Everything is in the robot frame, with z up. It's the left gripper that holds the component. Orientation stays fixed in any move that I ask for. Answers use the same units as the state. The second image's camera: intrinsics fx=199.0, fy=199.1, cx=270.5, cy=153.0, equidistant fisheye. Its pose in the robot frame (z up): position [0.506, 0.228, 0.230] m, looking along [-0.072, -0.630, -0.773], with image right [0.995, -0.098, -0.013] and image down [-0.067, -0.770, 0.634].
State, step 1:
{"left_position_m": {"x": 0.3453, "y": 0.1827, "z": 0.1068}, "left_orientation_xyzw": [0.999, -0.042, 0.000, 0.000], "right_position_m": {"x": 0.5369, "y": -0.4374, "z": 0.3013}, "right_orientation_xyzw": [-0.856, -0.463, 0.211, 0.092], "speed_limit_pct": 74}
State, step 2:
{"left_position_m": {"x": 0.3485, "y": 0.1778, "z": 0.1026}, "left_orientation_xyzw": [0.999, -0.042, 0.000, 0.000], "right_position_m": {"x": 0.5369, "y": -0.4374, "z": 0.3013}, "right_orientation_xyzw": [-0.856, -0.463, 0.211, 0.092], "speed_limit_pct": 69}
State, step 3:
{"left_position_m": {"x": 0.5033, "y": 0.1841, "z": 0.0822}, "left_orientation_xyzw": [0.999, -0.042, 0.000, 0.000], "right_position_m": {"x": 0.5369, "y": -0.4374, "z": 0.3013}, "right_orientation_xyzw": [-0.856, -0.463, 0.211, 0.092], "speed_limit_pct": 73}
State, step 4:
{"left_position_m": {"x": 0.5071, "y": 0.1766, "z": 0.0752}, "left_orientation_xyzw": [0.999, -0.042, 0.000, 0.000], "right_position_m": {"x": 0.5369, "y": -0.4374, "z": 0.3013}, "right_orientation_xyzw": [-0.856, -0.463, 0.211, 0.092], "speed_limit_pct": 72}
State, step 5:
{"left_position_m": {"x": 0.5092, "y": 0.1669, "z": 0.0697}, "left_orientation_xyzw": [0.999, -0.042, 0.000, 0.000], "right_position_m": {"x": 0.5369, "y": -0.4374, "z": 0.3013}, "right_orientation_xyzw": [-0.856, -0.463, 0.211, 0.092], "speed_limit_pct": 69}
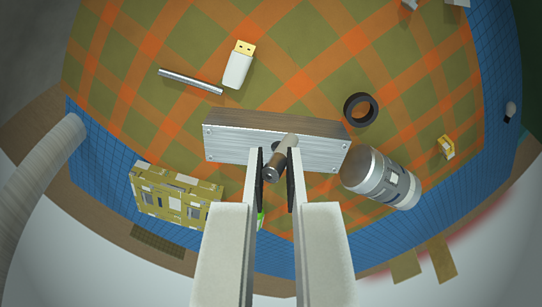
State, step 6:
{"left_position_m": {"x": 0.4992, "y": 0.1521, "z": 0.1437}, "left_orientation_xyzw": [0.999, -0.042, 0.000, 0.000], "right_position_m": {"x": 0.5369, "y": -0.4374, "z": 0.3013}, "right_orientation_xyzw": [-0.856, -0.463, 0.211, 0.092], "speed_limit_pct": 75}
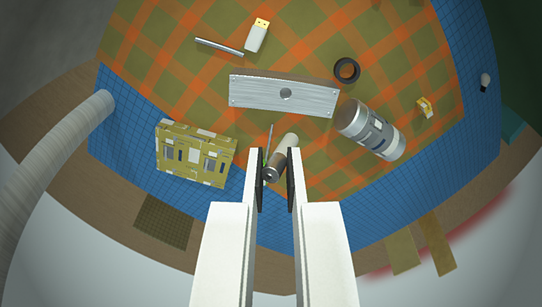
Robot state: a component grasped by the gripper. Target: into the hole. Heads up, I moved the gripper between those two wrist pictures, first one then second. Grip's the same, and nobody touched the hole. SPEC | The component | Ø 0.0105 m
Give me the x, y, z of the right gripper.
{"x": 0.5369, "y": -0.4374, "z": 0.3013}
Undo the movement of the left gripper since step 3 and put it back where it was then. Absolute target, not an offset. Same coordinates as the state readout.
{"x": 0.5033, "y": 0.1841, "z": 0.0822}
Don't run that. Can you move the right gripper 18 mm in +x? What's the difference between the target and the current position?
{"x": 0.0180, "y": 0.0000, "z": 0.0000}
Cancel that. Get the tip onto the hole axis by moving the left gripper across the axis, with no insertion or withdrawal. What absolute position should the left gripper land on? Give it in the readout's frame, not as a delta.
{"x": 0.4994, "y": 0.1518, "z": 0.1437}
